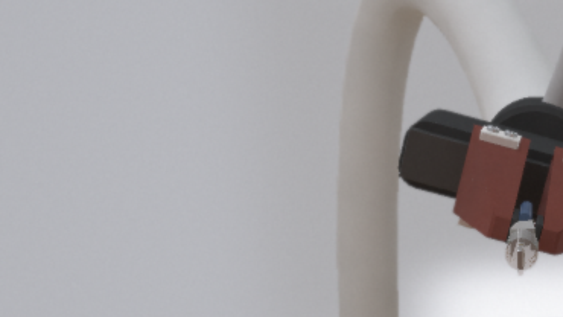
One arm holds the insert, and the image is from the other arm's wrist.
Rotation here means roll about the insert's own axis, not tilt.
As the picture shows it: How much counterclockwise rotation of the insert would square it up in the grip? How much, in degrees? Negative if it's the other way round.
-17

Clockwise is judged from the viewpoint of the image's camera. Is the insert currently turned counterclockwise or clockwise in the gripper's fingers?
Counterclockwise

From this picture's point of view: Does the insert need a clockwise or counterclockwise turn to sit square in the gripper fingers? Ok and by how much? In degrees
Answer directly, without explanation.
Clockwise, 17°

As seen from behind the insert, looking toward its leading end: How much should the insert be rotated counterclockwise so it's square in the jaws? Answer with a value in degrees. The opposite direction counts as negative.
17

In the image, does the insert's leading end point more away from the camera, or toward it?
Toward
